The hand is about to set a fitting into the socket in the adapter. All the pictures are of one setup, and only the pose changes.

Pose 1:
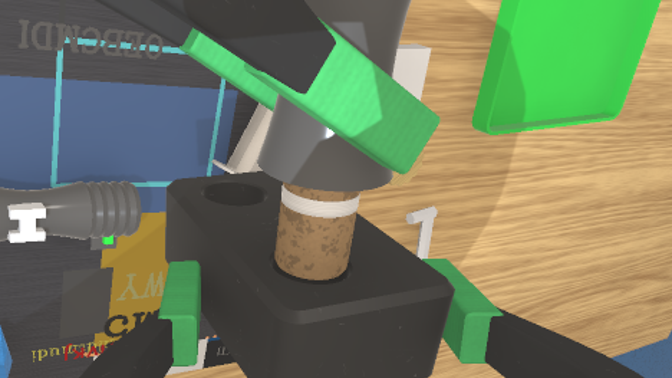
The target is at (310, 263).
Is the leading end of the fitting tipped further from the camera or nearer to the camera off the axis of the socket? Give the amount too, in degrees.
0°

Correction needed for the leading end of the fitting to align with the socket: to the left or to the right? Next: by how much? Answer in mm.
0.0 mm

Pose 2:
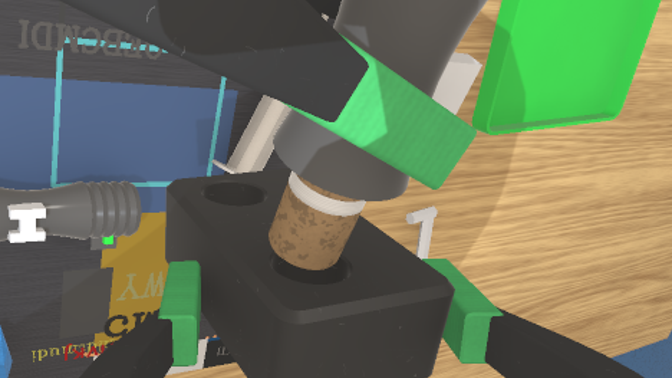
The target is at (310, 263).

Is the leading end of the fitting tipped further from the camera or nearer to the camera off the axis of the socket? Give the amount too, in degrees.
further, 9°

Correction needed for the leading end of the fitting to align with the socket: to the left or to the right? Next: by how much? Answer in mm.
right, 2.1 mm

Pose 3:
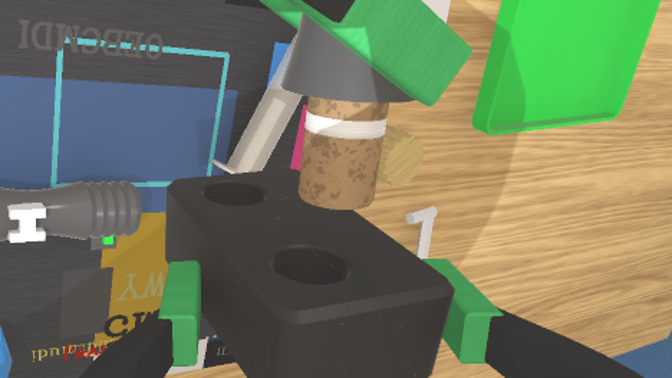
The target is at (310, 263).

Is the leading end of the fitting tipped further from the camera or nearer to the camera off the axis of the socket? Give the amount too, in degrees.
nearer, 5°

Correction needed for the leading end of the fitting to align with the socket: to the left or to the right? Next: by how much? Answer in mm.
left, 3.1 mm

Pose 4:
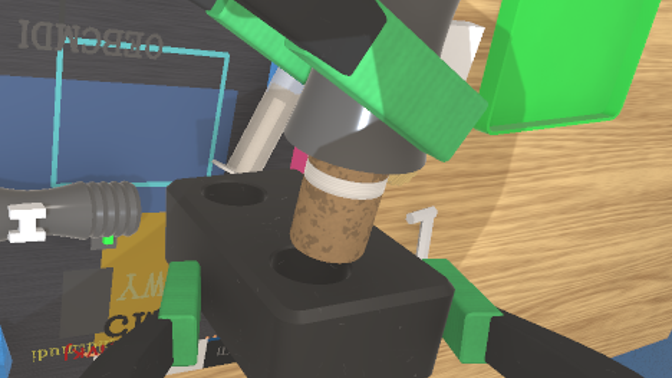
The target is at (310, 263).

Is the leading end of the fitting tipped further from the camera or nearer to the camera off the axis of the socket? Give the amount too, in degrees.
further, 2°

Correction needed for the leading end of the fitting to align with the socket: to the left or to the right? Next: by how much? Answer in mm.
left, 2.6 mm

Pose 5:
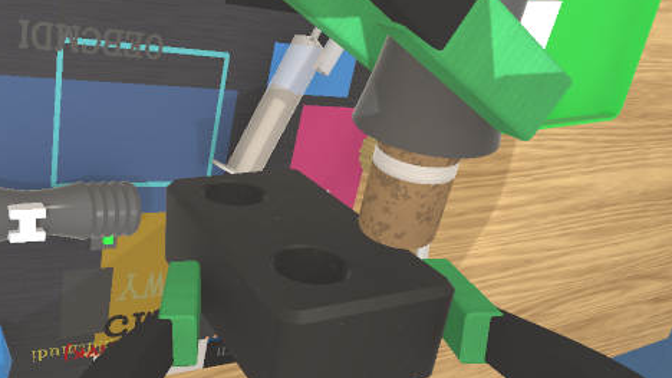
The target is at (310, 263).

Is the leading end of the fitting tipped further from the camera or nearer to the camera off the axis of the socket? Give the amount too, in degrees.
further, 5°

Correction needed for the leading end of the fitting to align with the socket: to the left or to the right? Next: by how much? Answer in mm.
left, 16.1 mm

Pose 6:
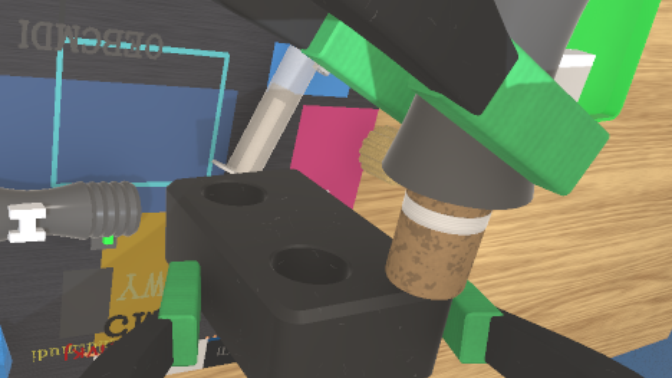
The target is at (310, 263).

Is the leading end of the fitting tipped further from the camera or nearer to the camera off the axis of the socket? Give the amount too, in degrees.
further, 1°

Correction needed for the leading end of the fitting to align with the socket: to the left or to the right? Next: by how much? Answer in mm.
left, 23.2 mm

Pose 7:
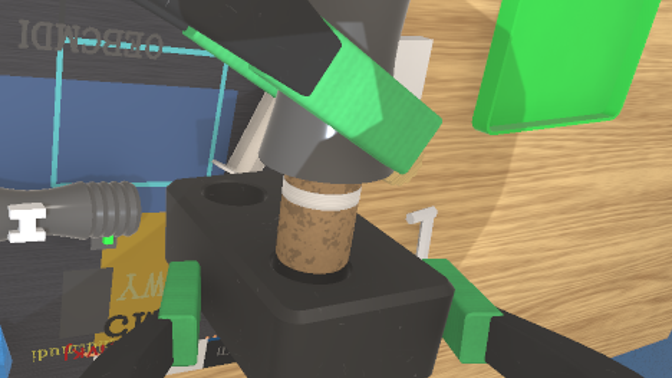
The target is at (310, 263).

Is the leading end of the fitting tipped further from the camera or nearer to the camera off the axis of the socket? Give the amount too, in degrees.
0°

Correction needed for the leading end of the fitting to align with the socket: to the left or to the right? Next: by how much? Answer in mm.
0.0 mm

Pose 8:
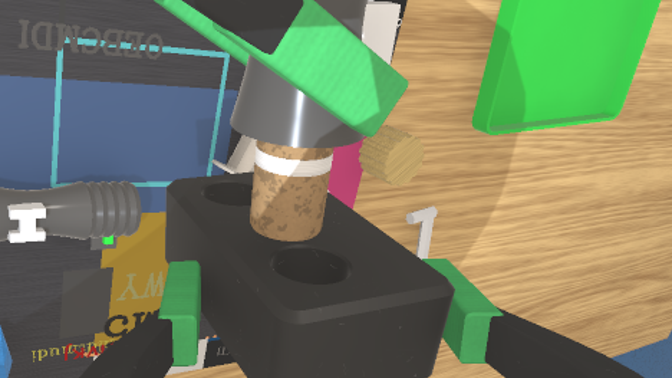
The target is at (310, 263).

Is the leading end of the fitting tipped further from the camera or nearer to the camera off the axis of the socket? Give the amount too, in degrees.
0°

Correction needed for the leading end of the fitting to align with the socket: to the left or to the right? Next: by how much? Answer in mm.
right, 6.5 mm
